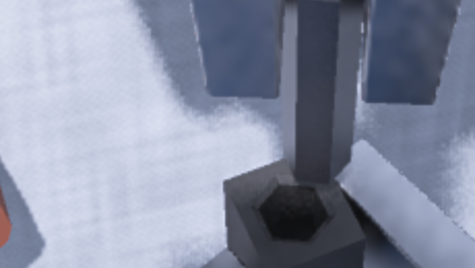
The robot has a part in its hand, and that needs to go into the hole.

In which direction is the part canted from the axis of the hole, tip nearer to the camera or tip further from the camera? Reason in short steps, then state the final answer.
Tip at (316, 157)
30 mm back along its center line: (322, 20)
If it were straight, that would be at (322, 7)
The difference has a component of 13.4 px nearer to the camera
At about 7.56 px/mm, that's 13.4 / 7.56 = 1.8 mm
Its tail end leans asin(1.8 / 30) = 3° that way, so its tip points further from the camera
So: Further

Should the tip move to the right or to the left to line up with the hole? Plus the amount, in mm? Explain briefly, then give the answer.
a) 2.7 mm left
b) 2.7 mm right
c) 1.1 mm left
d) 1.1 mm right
Tip at (316, 157), hole at (293, 209)
Gap along the axis ≈ 7.1 mm
Pushed straight in, it lands at (315, 187)
Its miss has a component of 21.2 px to the right
Scale that way ≈ 7.99 px/mm
Offset = 21.2 / 7.99 = 2.7 mm
So: a

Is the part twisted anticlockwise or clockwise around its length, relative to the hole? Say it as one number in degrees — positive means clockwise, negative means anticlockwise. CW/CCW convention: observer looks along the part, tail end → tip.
3

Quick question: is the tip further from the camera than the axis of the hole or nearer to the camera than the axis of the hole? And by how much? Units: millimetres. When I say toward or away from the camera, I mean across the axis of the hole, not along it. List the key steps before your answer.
Tip at (316, 157), hole at (293, 209)
Gap along the axis ≈ 7.1 mm
Pushed straight in, it lands at (315, 187)
Its miss has a component of 22.4 px further from the camera
Scale that way ≈ 6.93 px/mm
Offset = 22.4 / 6.93 = 3.2 mm
So: 3.2 mm further

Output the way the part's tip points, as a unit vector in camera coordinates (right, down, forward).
[-0.01, 0.54, 0.84]

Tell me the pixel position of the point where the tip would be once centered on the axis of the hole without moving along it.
(294, 179)
